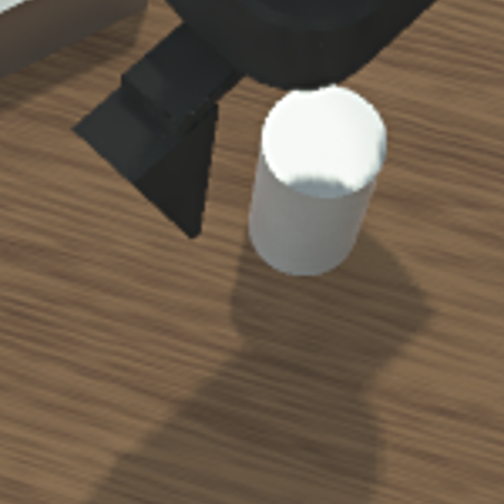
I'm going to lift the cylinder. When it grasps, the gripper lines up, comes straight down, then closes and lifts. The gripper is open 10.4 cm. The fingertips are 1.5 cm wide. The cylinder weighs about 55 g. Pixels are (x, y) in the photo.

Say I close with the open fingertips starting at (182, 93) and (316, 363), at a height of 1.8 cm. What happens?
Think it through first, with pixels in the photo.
Way in: clear.
The fingers overlap it by 3.9 cm from their tips.
They meet a corner or a slope.
That's too steep for friction to hold.
Answer: It slips out as the fingers close.
